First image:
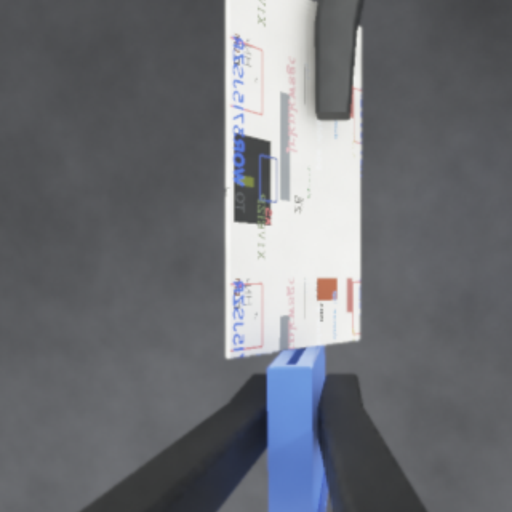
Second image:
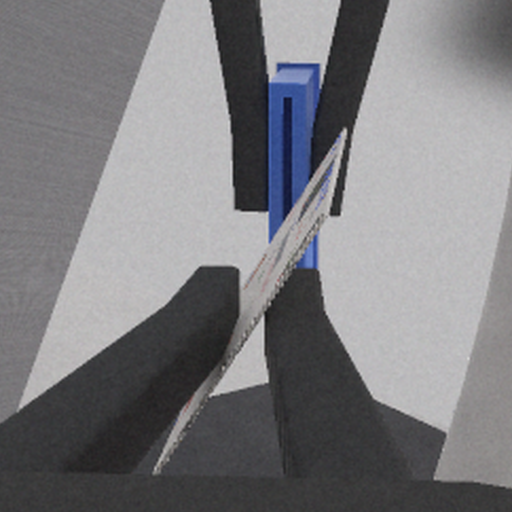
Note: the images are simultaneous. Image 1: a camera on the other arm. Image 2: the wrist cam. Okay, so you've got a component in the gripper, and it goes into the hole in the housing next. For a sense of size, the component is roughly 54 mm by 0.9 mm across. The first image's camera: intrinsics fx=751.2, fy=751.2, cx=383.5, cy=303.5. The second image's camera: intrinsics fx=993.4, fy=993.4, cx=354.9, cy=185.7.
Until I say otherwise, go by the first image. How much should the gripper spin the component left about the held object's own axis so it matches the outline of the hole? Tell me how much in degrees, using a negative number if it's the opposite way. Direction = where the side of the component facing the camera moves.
-32
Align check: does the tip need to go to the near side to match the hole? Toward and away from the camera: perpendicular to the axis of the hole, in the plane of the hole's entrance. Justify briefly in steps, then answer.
The first image: tip at (301, 347), hole at (300, 350)
The second image: tip at (287, 220), hole at (287, 209)
Let g be the gap along the axis, d the offset away from the first image's camera, and s the offset to the right in the first image
s ≈ 0.2 mm
In the first image it looks 0.6 mm out along the axis: 0.99 g + 0.11 d = 0.6
In the second image it looks 2.5 mm out along the axis: 0.25 g + 0.9 d + 0.37 s = 2.5
Solving: g = 0.3 mm, d = 2.6 mm
So: Yes
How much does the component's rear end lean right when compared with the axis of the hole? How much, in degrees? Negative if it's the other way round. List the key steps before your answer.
Tip at (301, 347)
50 mm back along its center line: (301, 144)
If it were straight, that would be at (299, 144)
The difference has a component of 2.8 px right
At about 4.1 px/mm, that's 2.8 / 4.1 = 0.7 mm
Its rear end leans asin(0.7 / 50) = 1° that way, so its tip points left
So: +1
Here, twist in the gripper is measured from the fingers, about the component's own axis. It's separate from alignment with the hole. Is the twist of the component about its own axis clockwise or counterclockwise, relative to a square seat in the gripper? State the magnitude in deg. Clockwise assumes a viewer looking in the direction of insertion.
Clockwise, 32°
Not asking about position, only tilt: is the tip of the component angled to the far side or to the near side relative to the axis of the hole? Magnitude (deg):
0°
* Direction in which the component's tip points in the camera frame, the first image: [-0.01, 1.00, 0.04]
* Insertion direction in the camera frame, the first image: [0.01, 1.00, 0.05]
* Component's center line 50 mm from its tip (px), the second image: (263, 282)
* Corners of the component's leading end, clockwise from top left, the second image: (341, 132), (344, 134), (234, 304), (231, 302)
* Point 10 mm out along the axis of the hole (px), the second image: (283, 219)
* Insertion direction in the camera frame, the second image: [0.01, -0.21, 0.98]
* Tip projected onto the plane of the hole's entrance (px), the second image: (287, 219)
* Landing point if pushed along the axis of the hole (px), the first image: (301, 349)
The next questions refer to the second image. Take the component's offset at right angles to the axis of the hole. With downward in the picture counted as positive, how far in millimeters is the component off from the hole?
+2.6 mm
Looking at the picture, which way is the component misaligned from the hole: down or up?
Down
